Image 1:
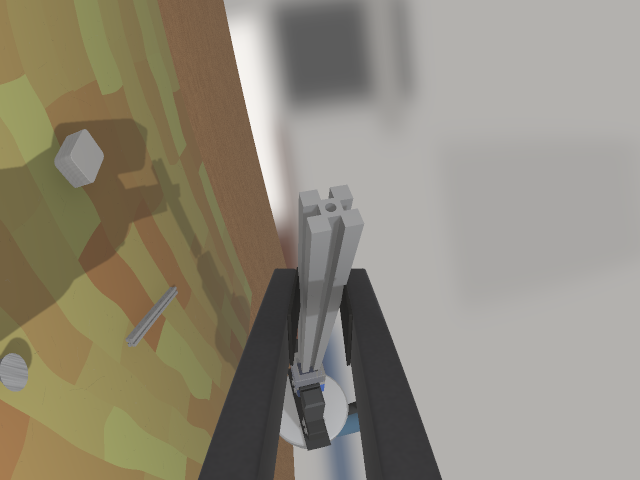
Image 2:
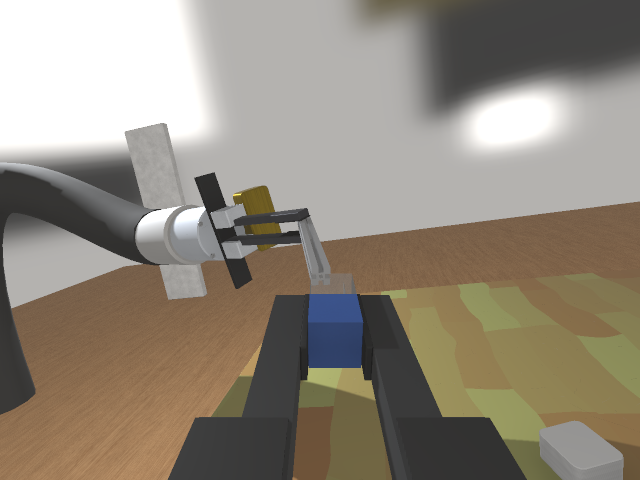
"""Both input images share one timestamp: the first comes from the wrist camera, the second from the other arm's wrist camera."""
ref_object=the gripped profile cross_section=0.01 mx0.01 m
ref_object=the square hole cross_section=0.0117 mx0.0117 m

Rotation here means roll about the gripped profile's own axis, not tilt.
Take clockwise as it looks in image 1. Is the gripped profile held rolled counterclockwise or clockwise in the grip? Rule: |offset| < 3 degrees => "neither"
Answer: Counterclockwise
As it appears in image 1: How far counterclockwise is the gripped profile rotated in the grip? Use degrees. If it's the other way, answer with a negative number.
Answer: 15
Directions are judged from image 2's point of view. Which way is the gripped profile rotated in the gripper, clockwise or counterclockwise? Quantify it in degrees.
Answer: 15 degrees clockwise
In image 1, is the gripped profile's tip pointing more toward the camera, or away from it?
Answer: Away
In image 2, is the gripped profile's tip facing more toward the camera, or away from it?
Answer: Toward
